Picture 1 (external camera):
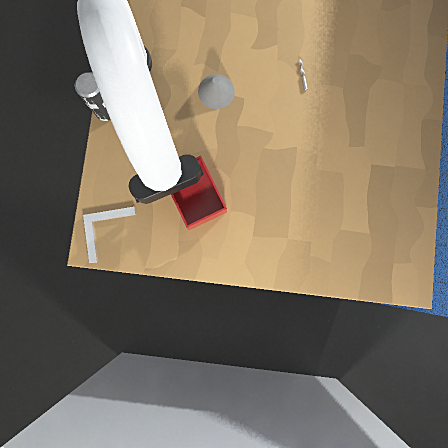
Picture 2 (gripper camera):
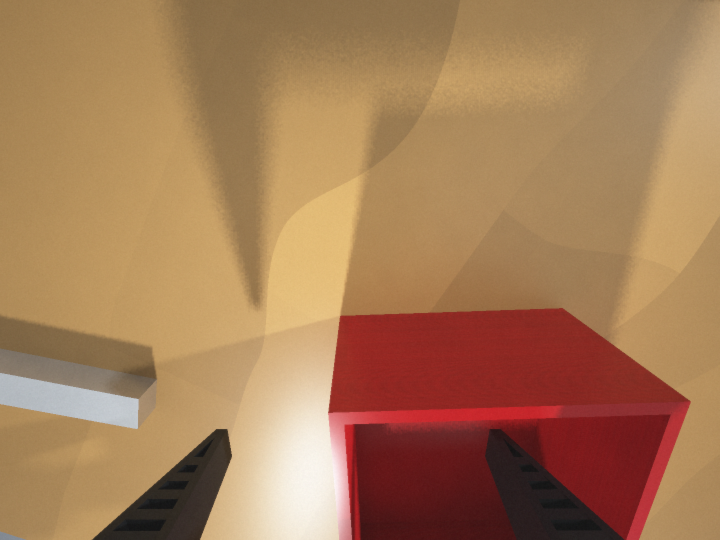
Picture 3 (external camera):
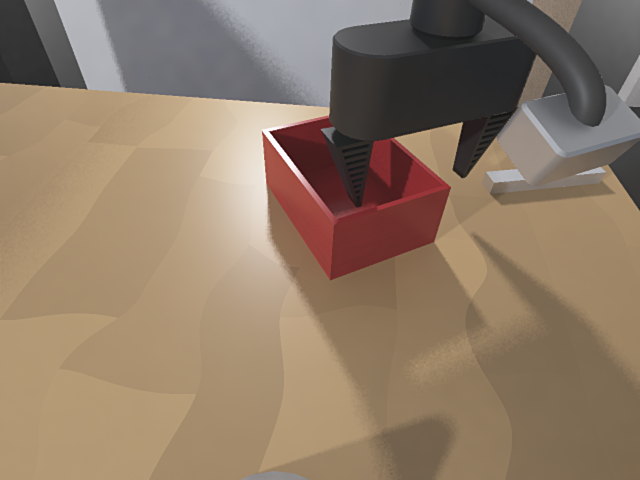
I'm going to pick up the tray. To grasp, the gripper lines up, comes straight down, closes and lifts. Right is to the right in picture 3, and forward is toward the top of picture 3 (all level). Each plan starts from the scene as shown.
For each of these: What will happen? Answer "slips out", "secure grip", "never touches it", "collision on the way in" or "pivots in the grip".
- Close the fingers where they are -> secure grip
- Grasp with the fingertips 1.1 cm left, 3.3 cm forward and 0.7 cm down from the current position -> secure grip
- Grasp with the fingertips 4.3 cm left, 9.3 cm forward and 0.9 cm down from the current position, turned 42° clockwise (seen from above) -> slips out
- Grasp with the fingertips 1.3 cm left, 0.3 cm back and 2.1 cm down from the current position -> secure grip
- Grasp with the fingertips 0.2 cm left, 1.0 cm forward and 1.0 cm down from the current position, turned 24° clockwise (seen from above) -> secure grip
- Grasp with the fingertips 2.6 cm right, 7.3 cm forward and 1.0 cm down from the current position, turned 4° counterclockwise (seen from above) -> collision on the way in
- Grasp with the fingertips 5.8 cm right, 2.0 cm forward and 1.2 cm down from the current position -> collision on the way in
